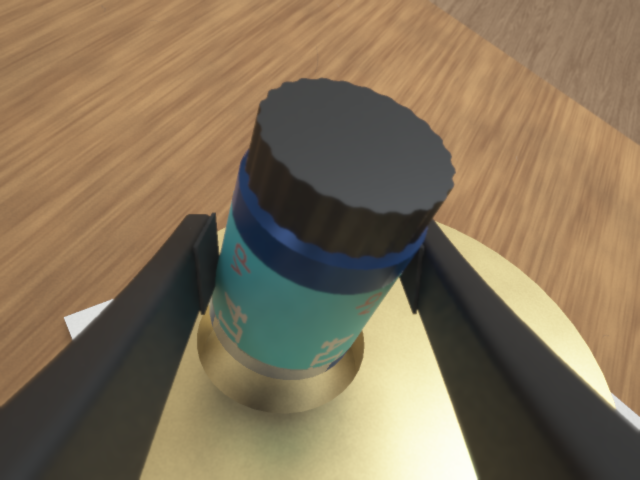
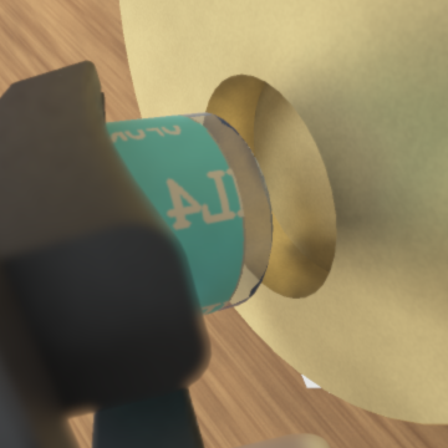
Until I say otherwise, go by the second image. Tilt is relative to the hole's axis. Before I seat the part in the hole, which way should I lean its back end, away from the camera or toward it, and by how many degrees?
Away from the camera, by 9 degrees.
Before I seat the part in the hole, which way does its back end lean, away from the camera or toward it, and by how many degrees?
Toward the camera, by 9 degrees.
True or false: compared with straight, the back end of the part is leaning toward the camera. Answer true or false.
true
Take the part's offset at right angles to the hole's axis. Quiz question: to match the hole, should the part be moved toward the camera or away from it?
Away from it
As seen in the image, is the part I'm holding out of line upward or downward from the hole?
downward
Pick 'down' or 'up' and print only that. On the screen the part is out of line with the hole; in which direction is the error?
down
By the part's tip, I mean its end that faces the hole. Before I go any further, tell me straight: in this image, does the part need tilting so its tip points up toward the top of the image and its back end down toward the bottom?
Yes
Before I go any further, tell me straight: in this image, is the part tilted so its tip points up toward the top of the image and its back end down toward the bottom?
No
